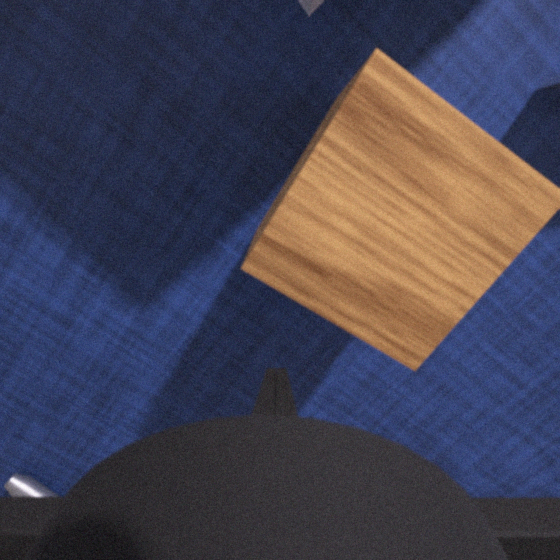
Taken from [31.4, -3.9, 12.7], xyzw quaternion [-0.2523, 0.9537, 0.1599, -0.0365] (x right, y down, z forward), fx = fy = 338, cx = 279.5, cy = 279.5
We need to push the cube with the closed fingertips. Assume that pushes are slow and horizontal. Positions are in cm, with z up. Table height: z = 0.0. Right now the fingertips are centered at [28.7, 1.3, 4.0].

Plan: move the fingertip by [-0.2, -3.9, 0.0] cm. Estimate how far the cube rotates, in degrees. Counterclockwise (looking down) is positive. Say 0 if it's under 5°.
0

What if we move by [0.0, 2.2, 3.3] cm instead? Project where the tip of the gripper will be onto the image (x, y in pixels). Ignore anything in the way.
[226, 530]

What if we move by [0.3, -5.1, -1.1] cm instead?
[356, 211]
